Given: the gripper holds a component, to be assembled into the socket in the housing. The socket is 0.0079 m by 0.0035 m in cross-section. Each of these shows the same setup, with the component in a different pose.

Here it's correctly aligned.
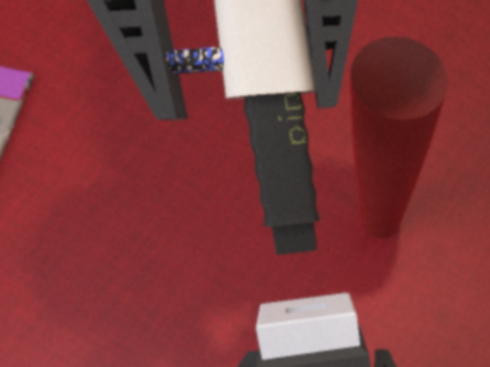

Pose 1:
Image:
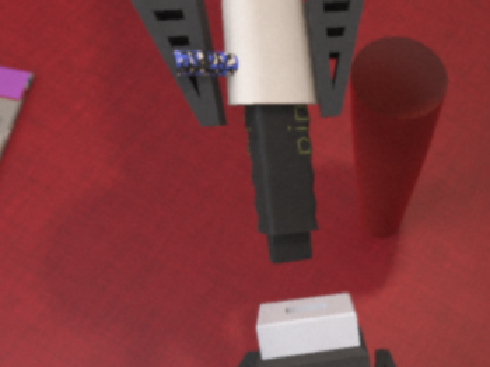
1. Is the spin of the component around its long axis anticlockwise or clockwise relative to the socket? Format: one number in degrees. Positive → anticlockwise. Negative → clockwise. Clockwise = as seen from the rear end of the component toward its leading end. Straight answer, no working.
23

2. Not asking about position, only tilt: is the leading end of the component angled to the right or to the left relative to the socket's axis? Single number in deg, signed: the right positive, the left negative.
-3

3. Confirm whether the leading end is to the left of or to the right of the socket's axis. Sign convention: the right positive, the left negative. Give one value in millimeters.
-1.3

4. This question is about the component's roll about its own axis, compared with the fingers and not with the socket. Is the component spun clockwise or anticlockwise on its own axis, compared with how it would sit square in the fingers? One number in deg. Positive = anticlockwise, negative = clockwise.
23

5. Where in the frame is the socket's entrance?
[305, 308]

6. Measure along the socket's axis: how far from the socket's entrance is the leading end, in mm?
9.8 mm

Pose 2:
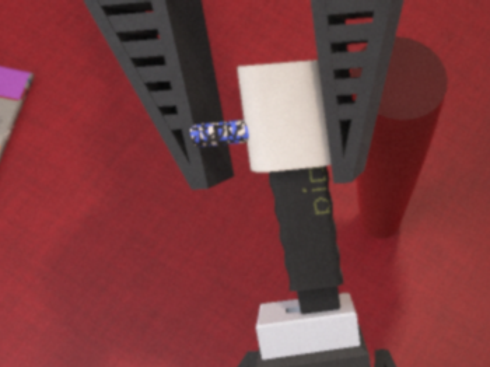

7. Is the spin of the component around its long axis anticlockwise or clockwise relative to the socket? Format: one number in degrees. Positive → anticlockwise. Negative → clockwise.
-3

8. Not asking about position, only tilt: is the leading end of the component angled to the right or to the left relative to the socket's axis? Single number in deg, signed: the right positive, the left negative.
1

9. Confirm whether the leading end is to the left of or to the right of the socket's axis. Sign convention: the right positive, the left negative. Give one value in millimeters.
2.8

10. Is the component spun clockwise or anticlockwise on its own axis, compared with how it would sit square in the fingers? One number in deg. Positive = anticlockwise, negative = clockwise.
15

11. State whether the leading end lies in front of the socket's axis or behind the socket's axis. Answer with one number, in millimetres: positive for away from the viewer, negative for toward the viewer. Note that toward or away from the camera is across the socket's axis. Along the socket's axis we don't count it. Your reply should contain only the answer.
-3.0

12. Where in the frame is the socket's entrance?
[305, 308]

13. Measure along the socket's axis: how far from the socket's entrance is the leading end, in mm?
0.3 mm

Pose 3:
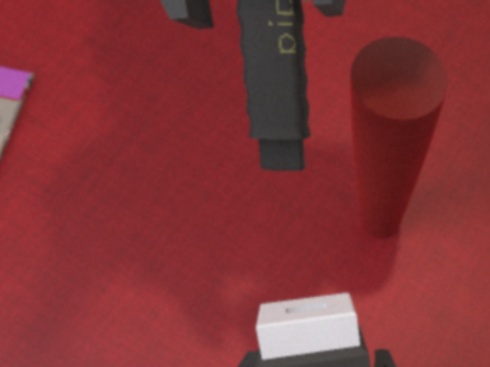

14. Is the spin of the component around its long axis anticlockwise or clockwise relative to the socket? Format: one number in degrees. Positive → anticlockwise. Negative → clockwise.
-13

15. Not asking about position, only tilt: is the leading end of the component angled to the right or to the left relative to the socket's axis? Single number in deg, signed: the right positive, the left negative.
-4

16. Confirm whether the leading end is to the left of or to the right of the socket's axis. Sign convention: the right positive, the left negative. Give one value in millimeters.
-0.2

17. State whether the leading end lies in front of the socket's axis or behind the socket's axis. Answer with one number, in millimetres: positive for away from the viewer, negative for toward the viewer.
3.4

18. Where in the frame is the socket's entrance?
[305, 308]

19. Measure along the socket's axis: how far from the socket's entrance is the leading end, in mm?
26.1 mm

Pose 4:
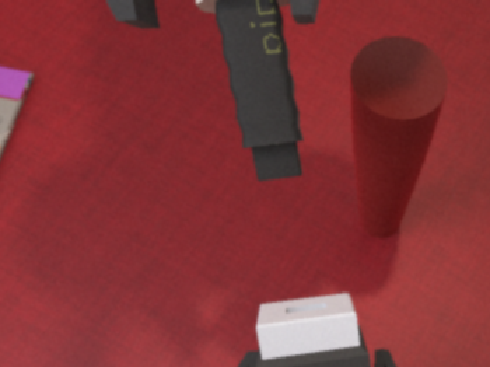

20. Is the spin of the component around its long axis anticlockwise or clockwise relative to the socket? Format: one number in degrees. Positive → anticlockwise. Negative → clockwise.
-5

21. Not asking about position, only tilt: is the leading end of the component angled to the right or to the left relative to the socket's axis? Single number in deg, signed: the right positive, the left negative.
2

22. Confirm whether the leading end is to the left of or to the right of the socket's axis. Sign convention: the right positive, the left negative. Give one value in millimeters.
-0.9

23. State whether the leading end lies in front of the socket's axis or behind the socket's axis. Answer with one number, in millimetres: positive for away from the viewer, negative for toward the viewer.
-2.0

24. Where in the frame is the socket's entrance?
[305, 308]

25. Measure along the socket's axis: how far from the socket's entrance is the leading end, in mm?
25.0 mm

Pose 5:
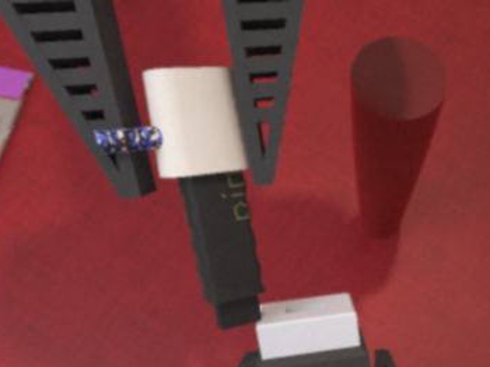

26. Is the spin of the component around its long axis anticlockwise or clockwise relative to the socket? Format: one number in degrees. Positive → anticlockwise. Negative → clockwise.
22

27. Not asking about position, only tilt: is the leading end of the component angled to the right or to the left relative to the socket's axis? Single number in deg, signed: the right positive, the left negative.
0

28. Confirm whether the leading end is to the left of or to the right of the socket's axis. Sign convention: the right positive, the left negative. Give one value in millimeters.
-12.6

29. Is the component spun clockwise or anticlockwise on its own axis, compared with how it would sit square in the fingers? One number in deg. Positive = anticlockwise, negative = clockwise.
22

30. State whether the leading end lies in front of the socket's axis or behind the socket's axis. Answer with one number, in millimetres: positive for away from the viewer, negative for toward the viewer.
-3.5

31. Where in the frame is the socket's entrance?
[305, 308]

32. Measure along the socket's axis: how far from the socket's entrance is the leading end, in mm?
0.2 mm

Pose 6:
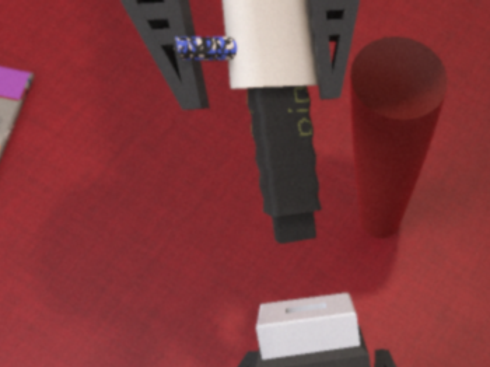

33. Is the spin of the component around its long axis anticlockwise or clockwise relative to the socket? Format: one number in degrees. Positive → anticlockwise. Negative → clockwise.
18

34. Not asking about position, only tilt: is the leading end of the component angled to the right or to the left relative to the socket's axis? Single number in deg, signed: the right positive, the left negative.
-2

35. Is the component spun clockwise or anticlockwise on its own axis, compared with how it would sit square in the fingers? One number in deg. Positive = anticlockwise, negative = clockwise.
18

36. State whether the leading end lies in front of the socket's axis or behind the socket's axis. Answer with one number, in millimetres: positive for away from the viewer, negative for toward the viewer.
4.1

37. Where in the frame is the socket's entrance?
[305, 308]

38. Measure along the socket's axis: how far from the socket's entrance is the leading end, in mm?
12.8 mm

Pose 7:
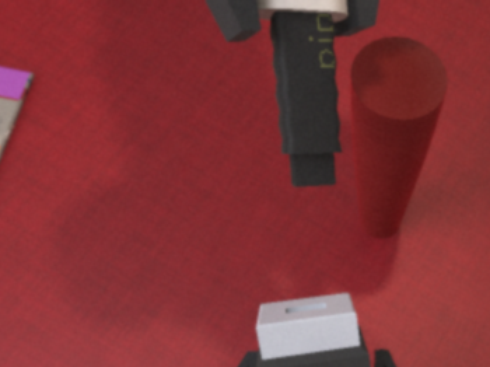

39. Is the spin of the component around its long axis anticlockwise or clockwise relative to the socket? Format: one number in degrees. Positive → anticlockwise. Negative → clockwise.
10

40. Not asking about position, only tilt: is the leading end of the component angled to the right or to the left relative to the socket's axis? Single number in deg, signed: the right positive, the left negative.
-3

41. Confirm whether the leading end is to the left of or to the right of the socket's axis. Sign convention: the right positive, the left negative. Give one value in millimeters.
4.8

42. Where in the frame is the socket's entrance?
[305, 308]

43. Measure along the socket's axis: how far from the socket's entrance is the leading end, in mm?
23.0 mm
